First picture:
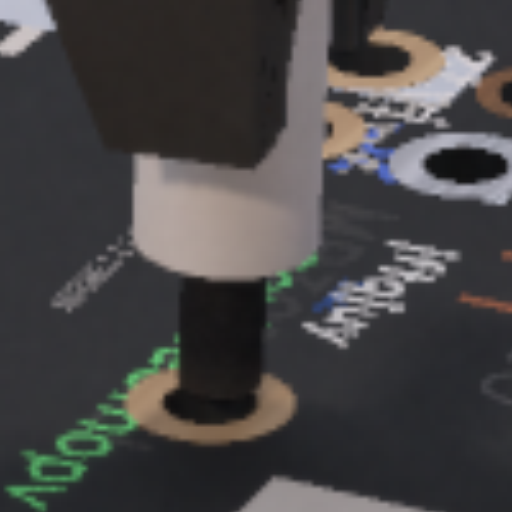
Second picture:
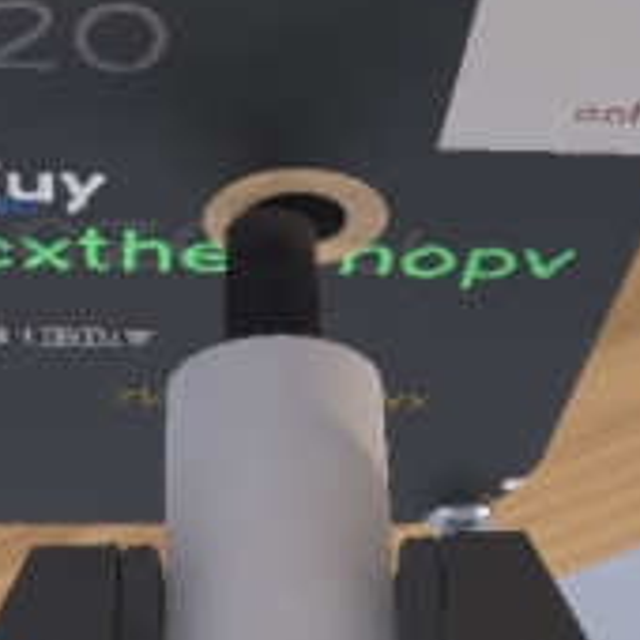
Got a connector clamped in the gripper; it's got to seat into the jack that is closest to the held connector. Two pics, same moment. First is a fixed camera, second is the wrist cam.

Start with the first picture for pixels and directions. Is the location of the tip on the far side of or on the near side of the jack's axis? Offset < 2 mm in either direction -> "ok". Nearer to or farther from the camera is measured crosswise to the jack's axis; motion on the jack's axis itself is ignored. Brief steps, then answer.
The first picture: tip at (219, 390), jack at (210, 403)
The second picture: tip at (269, 222), jack at (295, 219)
Let g be the gap along the axis, d the offset away from the first picture's camera, and s the offset to the right in the first picture
s ≈ 0.5 mm
In the first picture it looks 0.9 mm out along the axis: 0.89 g + 0.45 d = 0.9
In the second picture it looks -1.6 mm across the axis (right is positive): -0.95 d - 0.33 s = -1.6
Solving: g = 0.2 mm, d = 1.5 mm
Answer: ok
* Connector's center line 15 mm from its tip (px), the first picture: (228, 180)
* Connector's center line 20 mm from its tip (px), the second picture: (278, 545)
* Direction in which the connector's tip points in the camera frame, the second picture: [-0.05, -0.75, 0.66]
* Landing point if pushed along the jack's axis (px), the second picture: (269, 219)
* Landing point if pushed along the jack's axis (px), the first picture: (219, 393)
